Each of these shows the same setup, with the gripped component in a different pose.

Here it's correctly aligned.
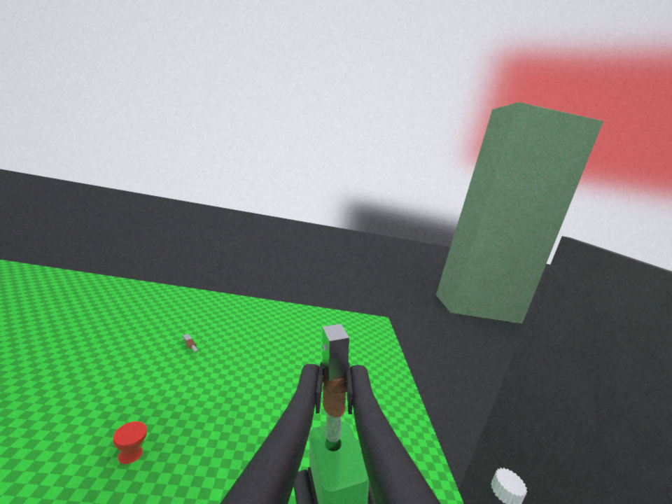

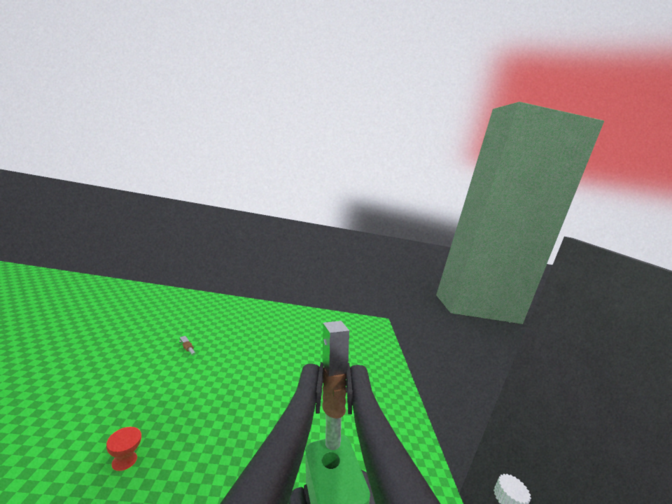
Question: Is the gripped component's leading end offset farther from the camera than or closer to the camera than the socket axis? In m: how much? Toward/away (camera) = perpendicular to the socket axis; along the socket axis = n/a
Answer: 0.003 m farther
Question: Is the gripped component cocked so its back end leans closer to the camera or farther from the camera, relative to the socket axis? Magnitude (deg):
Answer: 9.1° farther
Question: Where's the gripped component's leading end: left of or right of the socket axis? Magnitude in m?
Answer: 0.001 m right

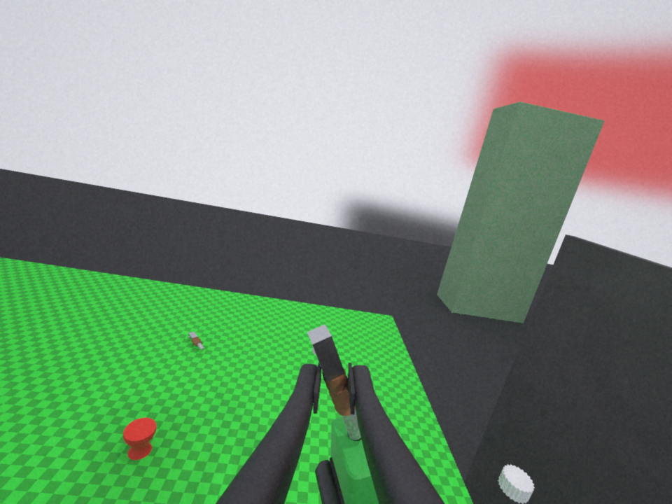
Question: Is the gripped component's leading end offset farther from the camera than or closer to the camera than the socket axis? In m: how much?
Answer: 0.002 m closer
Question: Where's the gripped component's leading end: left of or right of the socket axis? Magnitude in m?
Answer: 0.000 m

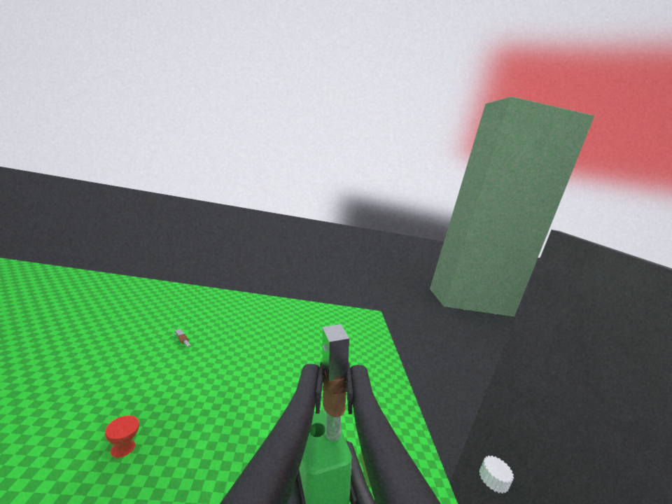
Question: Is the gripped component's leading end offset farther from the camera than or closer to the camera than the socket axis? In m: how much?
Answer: 0.004 m closer
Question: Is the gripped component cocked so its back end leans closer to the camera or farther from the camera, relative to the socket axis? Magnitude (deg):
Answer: 0.0°
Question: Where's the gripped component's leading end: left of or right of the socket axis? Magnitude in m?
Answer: 0.006 m right
